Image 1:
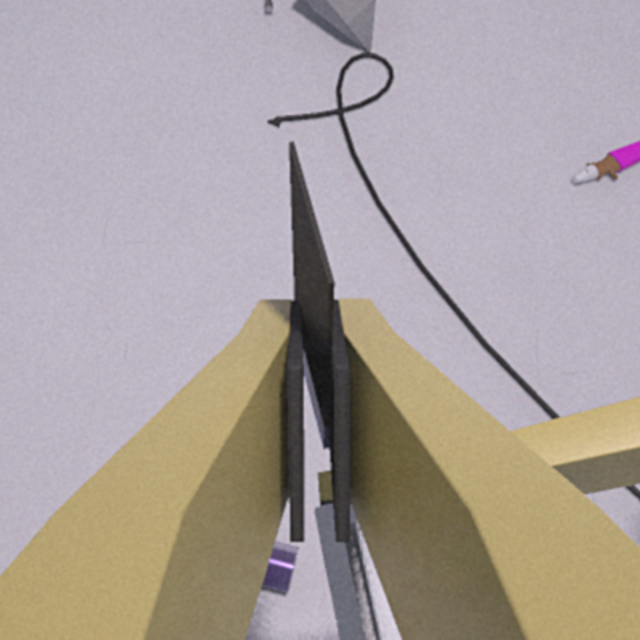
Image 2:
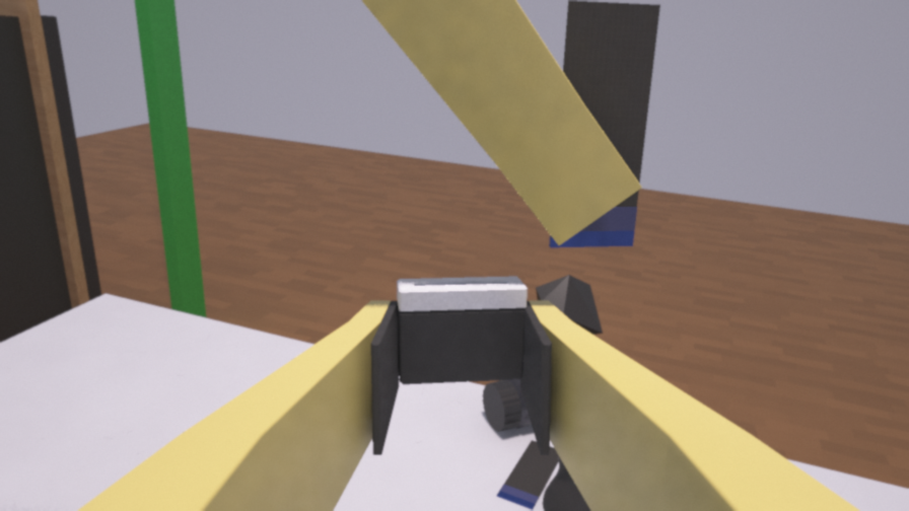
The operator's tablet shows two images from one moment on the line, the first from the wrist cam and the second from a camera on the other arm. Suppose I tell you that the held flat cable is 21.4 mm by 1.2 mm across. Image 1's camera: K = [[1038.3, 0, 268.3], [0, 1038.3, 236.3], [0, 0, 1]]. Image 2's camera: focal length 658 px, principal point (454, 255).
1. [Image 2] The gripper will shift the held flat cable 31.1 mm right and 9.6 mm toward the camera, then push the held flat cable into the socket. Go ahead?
No. That move goes the wrong way. Tilt the held flat cable's rear end 3° away from the camera, pivoting on its tip. Twist it 2° clockwise, as seen from its rear end. Shift the held flat cable 31.1 mm left and 9.6 mm toward the camera. Then guide it straight in.

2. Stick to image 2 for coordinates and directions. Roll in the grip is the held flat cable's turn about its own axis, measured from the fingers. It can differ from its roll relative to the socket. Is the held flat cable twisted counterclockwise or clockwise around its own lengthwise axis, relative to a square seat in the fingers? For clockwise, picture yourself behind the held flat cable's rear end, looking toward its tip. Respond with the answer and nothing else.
Counterclockwise
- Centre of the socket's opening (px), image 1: (362, 592)
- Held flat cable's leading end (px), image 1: (311, 389)
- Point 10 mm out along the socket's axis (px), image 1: (362, 578)
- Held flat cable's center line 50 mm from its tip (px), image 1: (310, 235)
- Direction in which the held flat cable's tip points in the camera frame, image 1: [0.04, 0.52, 0.85]
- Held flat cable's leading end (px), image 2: (591, 246)
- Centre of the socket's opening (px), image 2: (461, 283)
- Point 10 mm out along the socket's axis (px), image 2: (462, 242)
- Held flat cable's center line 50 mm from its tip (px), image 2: (611, 32)
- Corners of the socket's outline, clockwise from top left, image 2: (414, 282), (506, 280), (508, 283), (415, 285)
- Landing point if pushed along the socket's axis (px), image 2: (589, 278)
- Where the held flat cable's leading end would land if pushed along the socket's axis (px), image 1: (314, 407)

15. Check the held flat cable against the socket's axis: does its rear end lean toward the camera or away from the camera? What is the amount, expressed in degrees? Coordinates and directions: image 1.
Away, 1°
